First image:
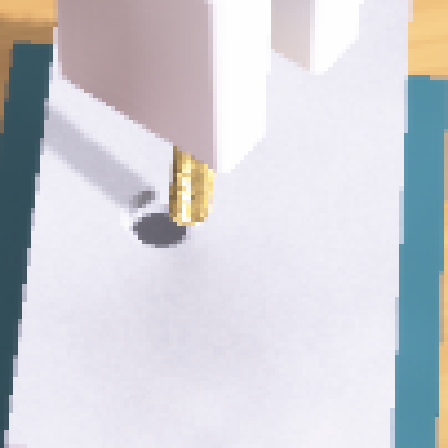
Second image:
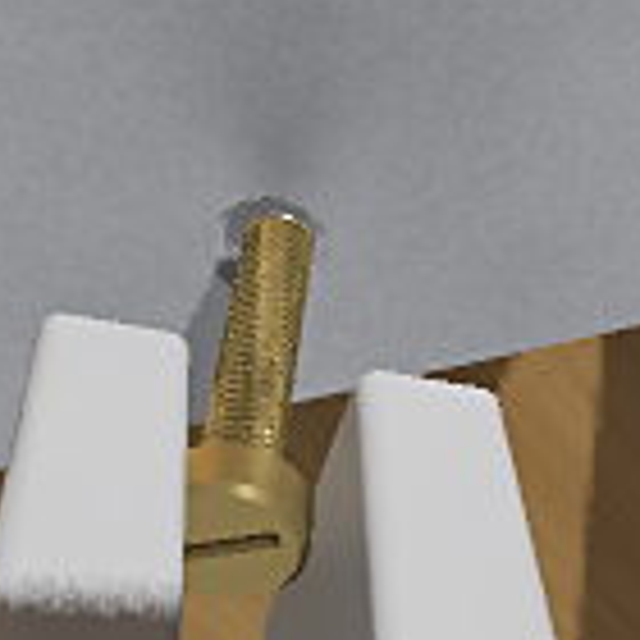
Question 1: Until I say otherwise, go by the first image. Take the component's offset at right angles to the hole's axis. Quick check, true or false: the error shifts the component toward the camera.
True
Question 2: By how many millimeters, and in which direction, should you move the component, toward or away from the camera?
2.0 mm away from the camera
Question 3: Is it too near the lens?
Yes
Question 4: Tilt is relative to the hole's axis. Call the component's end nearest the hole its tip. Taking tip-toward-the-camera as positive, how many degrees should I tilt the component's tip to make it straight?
-4 degrees
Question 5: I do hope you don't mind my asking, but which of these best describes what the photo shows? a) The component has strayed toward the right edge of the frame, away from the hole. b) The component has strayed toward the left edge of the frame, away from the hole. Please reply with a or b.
a
